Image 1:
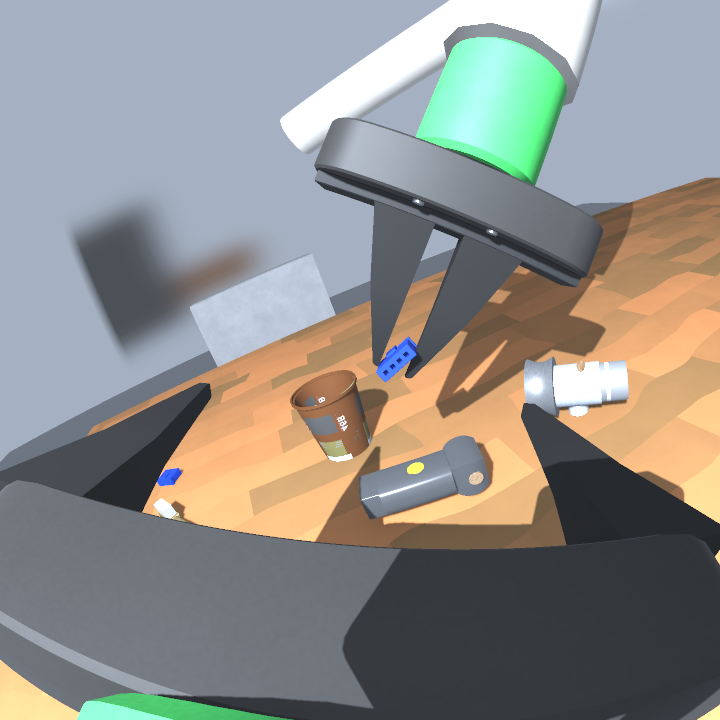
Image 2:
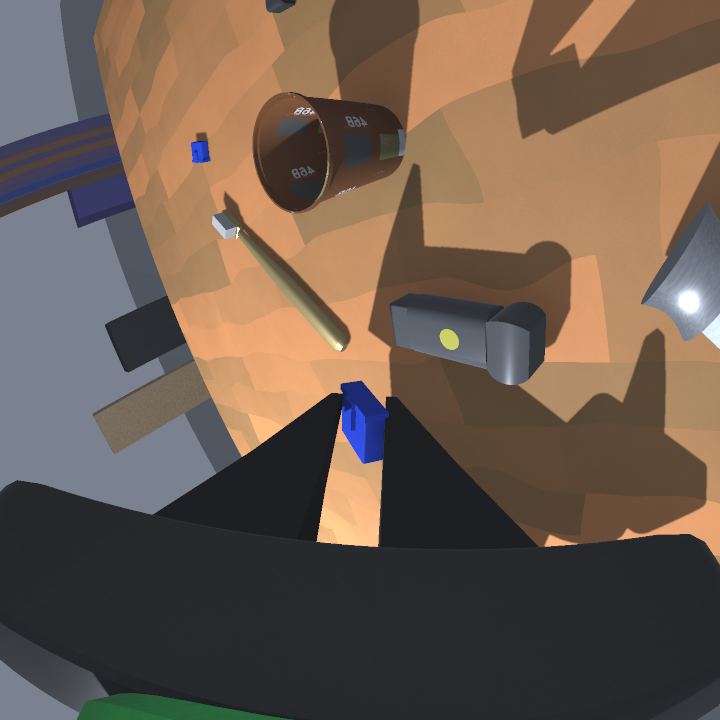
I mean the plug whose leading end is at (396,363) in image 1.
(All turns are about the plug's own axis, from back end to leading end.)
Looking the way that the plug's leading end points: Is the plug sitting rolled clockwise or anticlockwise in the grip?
Anticlockwise
